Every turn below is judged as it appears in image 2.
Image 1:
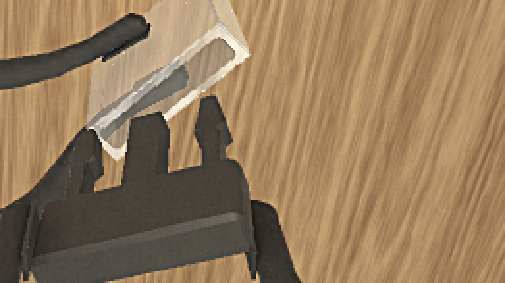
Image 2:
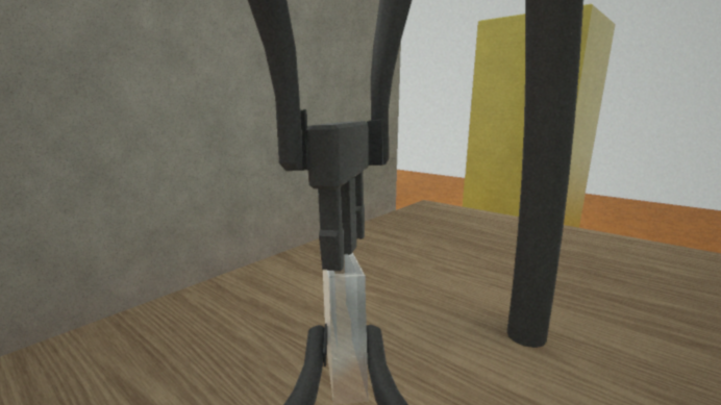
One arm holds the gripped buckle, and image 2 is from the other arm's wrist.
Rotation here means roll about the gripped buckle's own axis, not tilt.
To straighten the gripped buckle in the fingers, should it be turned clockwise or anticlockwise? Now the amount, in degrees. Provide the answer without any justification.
clockwise, 20°

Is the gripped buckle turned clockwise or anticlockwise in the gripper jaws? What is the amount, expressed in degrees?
anticlockwise, 20°
